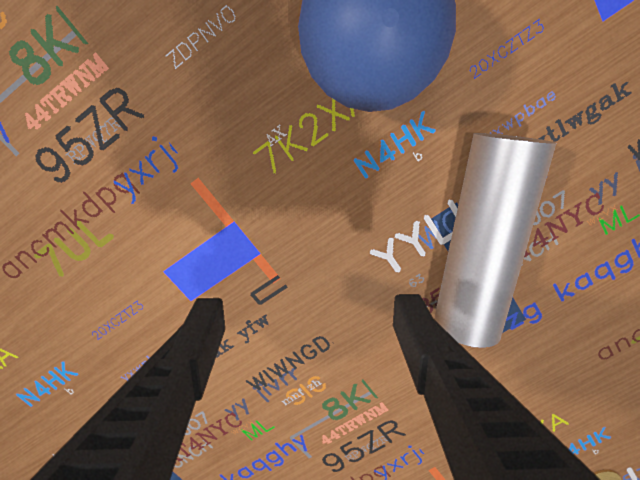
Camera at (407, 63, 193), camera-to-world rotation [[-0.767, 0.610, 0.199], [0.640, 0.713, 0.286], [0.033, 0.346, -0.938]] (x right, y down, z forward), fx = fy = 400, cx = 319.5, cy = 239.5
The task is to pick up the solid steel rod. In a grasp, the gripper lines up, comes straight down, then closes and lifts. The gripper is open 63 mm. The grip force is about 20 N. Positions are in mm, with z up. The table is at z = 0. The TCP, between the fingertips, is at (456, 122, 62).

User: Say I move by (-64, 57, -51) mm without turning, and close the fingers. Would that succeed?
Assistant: Yes.

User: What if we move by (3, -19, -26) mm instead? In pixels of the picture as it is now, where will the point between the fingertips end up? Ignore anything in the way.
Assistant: (274, 254)

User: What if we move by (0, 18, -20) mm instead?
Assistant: (335, 315)
